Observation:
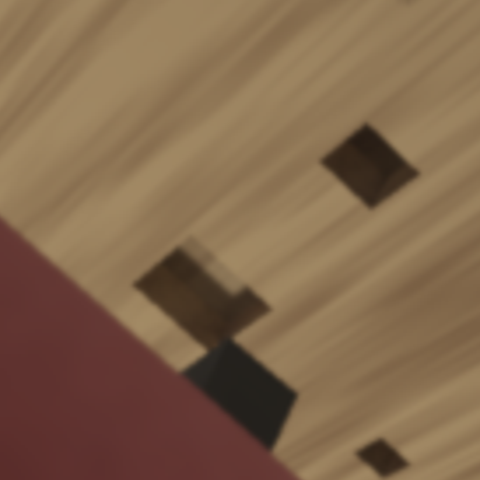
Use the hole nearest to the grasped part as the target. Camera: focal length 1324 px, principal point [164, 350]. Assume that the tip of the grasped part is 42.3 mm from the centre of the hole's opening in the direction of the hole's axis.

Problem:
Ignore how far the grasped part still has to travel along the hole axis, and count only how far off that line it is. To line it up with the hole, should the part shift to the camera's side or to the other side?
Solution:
the other side
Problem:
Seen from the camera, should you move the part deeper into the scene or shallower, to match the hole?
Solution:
Deeper
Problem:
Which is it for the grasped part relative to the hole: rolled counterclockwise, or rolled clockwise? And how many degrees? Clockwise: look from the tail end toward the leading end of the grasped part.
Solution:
0.0°
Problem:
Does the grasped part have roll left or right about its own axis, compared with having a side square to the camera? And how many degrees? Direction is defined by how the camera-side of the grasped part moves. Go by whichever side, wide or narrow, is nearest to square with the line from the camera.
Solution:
Right, 20.3°
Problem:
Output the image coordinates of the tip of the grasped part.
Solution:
[238, 382]
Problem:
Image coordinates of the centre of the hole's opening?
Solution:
[369, 167]
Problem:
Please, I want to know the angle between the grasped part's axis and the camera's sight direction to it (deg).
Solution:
51.6°
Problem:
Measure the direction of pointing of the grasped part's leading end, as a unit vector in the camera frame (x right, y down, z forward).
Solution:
[0.39, -0.69, 0.62]
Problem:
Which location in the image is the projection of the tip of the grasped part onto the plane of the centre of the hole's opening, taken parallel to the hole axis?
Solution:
[370, 142]
